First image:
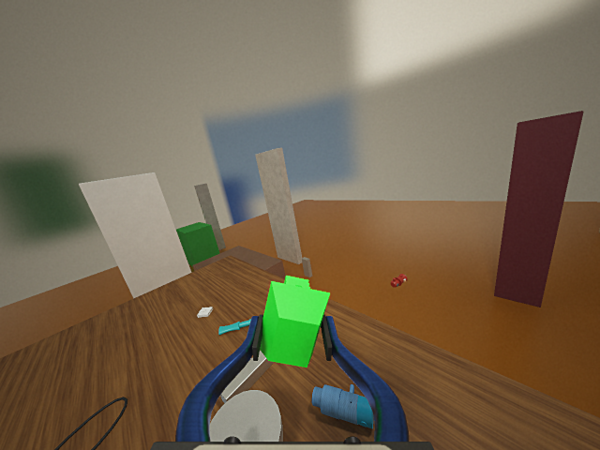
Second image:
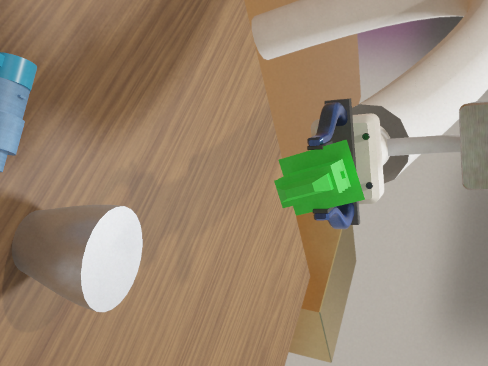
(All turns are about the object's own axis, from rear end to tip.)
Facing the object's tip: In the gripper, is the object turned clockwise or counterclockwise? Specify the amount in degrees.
13 degrees counterclockwise
